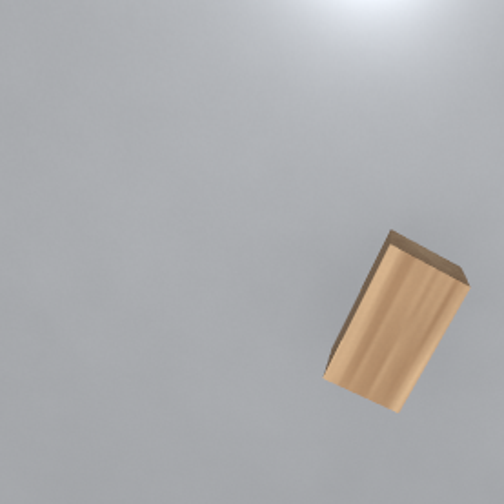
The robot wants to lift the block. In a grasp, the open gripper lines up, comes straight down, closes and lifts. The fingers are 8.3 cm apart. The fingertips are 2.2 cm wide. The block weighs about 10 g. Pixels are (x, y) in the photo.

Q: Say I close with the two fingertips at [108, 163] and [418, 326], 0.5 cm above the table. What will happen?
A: A finger hits the block on the way in.
